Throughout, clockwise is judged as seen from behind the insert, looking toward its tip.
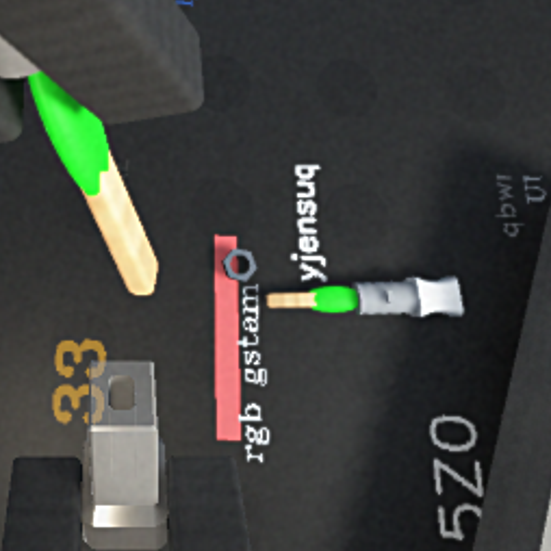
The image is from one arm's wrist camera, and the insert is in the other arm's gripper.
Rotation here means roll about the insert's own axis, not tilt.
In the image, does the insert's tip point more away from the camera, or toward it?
Away
